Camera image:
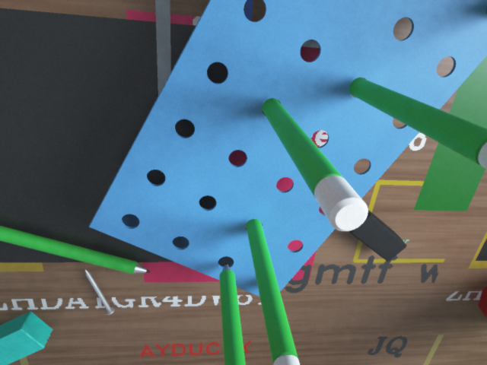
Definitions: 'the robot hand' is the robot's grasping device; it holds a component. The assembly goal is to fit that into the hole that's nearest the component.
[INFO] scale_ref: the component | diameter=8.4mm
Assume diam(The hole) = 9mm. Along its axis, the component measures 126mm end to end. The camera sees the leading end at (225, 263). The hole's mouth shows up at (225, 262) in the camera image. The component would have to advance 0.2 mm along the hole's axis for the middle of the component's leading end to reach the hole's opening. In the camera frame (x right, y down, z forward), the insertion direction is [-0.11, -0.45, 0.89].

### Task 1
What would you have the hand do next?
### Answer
It's lined up and straight, so guide it straight in.
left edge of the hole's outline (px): (217, 263)
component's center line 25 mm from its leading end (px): (228, 296)
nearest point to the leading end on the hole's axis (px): (225, 262)
